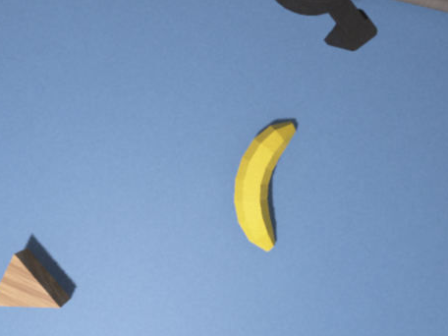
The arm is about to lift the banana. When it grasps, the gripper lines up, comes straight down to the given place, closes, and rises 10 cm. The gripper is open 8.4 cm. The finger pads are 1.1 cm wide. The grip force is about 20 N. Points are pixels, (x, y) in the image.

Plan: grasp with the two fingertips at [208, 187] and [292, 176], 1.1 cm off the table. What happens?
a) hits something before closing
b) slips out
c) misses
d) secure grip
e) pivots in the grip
d
